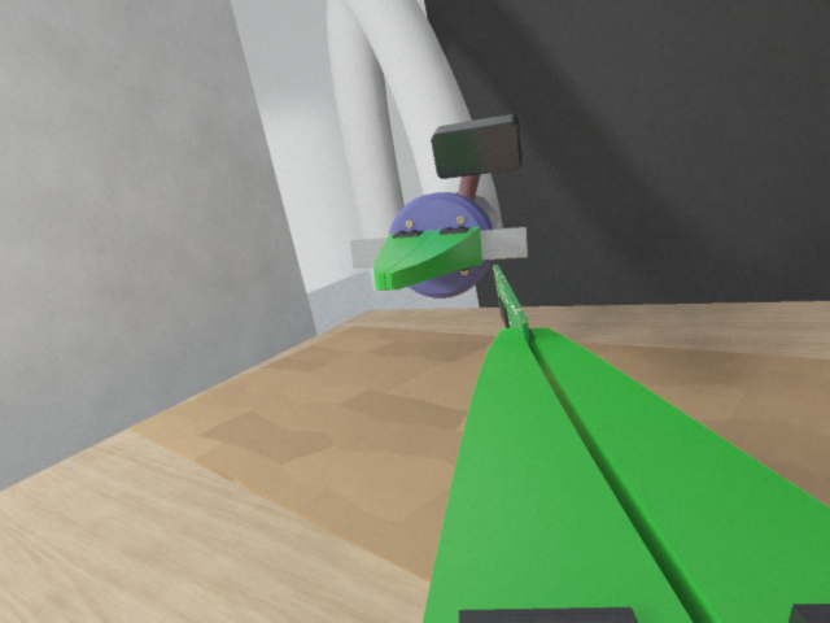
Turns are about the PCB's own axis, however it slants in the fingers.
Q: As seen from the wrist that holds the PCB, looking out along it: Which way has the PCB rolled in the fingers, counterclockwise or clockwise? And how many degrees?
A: 10 deg counterclockwise
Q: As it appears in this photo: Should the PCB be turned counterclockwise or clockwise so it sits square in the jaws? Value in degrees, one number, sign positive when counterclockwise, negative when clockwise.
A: -10
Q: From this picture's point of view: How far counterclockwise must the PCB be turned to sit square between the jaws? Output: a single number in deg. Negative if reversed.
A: -10
